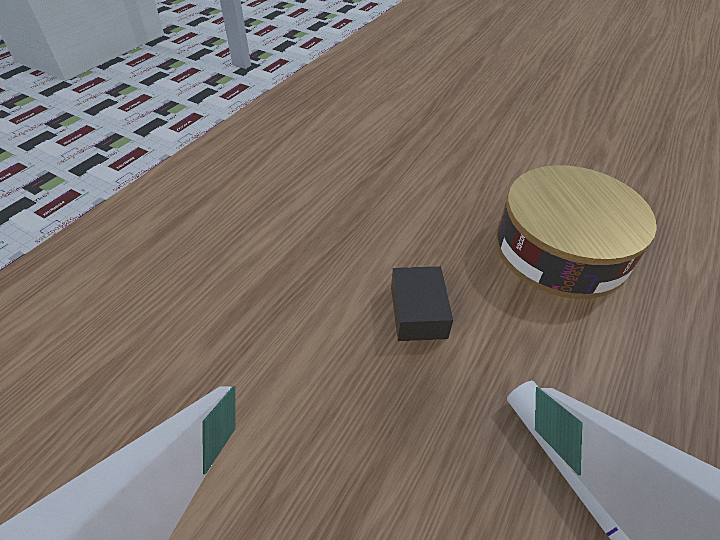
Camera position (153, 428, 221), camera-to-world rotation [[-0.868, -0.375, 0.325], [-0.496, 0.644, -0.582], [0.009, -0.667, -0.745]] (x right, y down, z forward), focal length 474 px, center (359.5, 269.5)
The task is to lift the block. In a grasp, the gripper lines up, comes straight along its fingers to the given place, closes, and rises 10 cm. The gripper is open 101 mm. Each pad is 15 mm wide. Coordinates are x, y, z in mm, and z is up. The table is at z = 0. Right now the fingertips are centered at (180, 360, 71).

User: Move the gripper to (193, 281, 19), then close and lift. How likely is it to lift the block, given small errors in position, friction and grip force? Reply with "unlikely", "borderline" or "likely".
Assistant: borderline
